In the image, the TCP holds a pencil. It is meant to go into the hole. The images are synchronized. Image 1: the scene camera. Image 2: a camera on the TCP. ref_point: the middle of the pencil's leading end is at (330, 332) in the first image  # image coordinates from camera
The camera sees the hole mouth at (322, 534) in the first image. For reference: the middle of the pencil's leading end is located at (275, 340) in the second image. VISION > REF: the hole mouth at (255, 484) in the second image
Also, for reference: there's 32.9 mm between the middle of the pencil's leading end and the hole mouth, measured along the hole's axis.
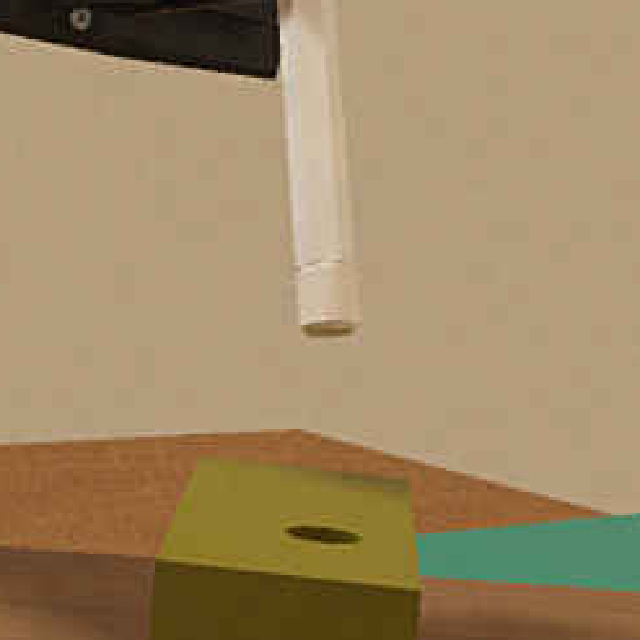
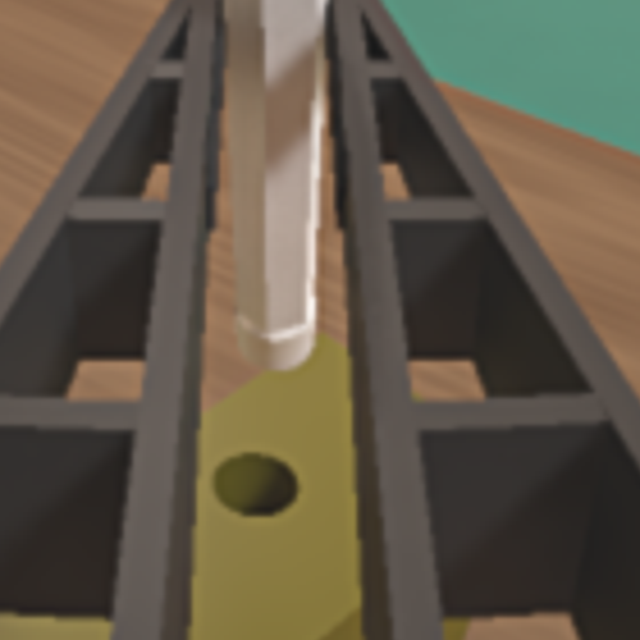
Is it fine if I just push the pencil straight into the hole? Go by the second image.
Not yet. Tilt the pencil's top 3° to the right and 20° away from the viewer, pivoting on its bottom. Shift the pencil 3.1 mm away from the viewer. Then push it straight in.
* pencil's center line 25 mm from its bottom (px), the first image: (319, 186)
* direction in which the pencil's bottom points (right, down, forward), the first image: [0.05, 0.94, -0.33]
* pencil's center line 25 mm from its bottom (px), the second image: (275, 244)
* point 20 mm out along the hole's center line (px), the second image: (268, 391)
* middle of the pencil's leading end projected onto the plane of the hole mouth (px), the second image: (253, 500)
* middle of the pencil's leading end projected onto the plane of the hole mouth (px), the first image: (311, 530)
